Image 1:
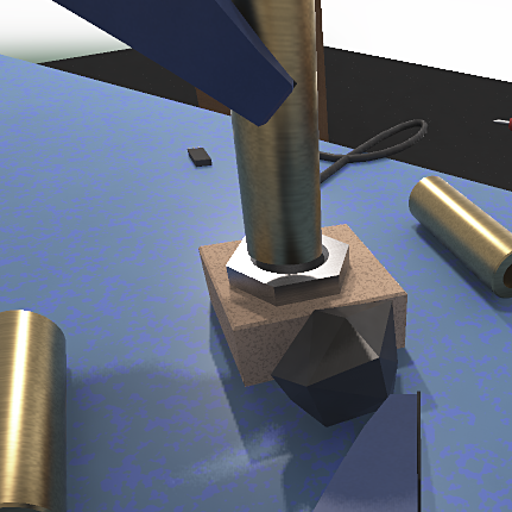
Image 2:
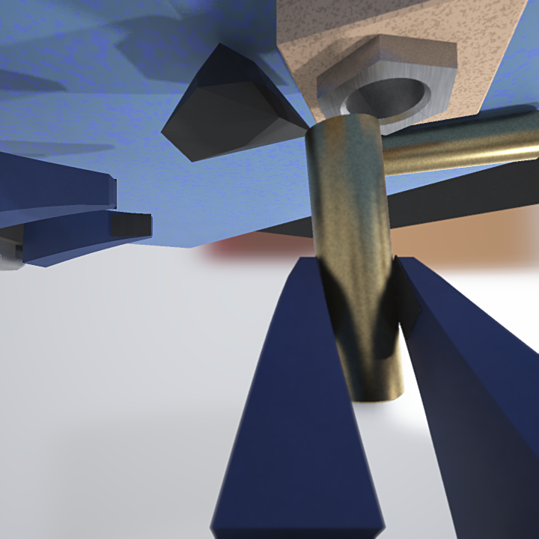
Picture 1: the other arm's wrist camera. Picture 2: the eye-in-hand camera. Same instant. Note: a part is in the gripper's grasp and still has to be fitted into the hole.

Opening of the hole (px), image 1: (289, 254)
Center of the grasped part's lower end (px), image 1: (285, 249)
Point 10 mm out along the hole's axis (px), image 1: (287, 231)
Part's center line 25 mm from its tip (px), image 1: (280, 181)
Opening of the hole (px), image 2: (383, 105)
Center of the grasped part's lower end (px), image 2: (341, 132)
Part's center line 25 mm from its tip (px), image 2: (347, 197)
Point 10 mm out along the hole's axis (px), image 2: (384, 130)
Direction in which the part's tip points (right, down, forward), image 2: [-0.08, -1.00, 0.03]
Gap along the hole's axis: 10.3 mm
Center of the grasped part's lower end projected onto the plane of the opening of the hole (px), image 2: (340, 106)
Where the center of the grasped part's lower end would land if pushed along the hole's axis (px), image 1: (288, 274)

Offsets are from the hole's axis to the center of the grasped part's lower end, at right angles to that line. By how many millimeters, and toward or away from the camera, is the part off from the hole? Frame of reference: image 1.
16.1 mm toward the camera.

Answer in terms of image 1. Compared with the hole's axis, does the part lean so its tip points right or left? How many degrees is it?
2.4° left

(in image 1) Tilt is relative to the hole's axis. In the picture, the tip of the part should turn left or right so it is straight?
right

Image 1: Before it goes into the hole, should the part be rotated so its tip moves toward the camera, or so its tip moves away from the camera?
It should be rotated so its tip moves away from the camera.

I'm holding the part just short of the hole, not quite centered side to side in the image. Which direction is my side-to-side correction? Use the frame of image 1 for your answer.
Rightward.

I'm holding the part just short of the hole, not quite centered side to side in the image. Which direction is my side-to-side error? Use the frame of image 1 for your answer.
Leftward.
